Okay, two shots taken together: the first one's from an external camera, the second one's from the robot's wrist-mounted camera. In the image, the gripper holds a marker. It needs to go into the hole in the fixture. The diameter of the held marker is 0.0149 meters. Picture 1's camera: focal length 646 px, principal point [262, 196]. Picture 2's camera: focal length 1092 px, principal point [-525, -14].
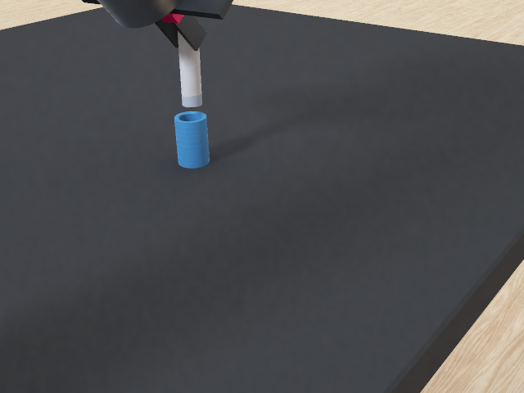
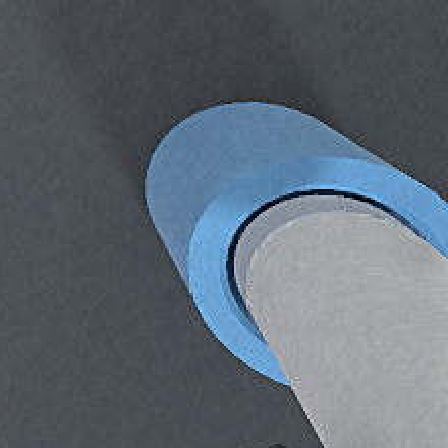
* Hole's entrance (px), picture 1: [190, 116]
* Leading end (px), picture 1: [192, 105]
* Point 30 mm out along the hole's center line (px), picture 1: [187, 78]
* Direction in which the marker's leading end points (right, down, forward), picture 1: [0.01, 0.91, 0.42]
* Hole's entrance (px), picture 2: [331, 276]
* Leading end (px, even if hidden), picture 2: [327, 271]
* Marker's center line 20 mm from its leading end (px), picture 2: [384, 337]
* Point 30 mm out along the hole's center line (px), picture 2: [441, 393]
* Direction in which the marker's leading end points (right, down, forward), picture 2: [0.47, -0.03, 0.88]
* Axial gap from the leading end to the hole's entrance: 7.8 mm
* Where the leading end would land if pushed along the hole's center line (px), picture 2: [306, 249]
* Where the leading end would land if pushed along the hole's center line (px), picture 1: [193, 115]
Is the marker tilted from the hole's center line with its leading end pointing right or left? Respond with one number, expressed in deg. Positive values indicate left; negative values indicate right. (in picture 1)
+1.0
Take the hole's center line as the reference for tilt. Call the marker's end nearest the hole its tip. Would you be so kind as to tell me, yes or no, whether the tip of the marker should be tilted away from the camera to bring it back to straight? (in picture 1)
Yes
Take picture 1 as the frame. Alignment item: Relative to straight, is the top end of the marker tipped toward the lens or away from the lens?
The top end is tipped 2.6° away from the lens.
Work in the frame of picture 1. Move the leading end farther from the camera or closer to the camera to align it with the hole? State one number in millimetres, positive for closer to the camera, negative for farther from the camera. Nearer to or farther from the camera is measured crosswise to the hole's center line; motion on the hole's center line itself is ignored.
+2.5
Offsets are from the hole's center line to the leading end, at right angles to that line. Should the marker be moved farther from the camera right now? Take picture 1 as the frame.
No
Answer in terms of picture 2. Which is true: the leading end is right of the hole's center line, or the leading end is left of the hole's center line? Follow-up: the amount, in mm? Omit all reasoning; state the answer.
2.1 mm left
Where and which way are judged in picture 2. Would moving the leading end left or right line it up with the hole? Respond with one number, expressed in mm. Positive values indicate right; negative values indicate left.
+2.1
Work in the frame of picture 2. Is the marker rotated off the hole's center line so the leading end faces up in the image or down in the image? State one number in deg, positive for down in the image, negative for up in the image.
+1.5
